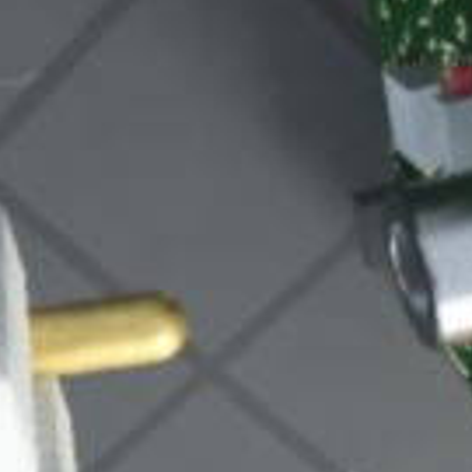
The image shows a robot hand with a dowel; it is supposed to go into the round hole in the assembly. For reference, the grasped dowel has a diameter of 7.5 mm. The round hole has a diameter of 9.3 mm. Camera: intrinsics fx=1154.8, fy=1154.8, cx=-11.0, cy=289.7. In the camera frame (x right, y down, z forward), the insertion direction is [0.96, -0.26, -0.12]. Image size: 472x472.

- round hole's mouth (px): x=408, y=271
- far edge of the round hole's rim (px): x=398, y=273
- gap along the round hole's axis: 21.6 mm
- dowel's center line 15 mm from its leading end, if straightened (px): x=49, y=356
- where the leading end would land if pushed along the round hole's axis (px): x=391, y=267

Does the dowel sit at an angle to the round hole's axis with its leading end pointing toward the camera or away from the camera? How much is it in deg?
toward, 1°

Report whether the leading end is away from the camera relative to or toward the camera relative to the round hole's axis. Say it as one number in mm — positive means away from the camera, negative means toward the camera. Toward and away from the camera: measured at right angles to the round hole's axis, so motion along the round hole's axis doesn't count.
6.9

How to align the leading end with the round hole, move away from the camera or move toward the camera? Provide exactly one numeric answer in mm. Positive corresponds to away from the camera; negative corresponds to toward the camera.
-6.9

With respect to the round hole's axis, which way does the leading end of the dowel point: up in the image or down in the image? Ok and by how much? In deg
down, 6°

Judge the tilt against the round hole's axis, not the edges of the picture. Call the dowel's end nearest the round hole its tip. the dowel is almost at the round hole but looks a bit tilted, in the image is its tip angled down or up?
its tip is angled down.
